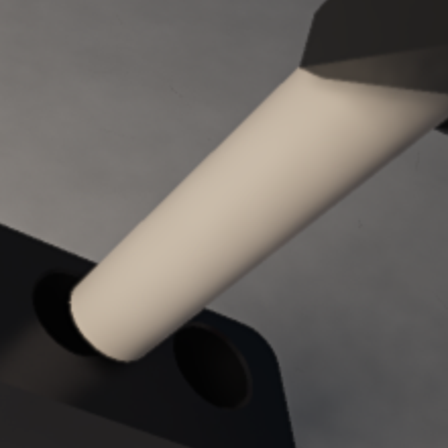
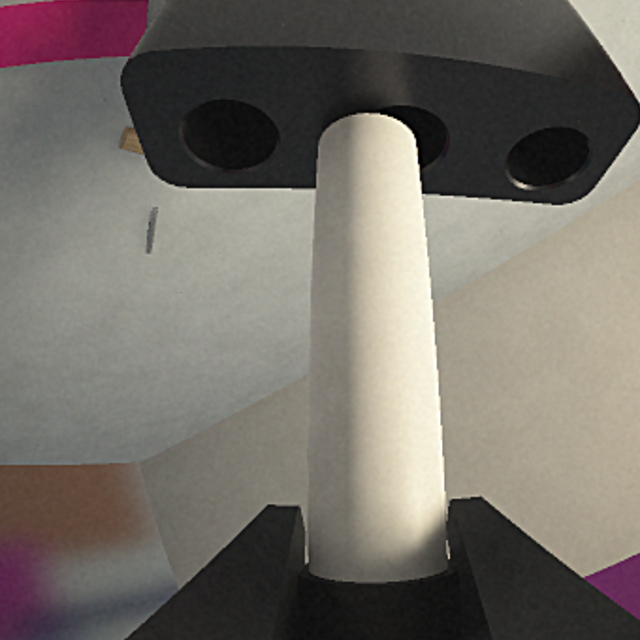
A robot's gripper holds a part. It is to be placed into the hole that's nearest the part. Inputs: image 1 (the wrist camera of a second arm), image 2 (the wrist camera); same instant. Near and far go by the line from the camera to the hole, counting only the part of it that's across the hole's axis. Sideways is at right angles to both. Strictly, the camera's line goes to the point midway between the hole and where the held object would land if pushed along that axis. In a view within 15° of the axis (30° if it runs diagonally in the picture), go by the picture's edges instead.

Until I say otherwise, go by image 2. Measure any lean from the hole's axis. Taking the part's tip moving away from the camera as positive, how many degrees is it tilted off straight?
-2°
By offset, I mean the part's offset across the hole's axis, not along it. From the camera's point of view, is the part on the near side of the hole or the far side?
The near side.
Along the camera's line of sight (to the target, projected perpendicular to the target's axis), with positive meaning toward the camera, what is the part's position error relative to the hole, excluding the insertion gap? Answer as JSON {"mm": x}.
{"mm": 2.2}
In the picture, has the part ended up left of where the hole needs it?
Yes
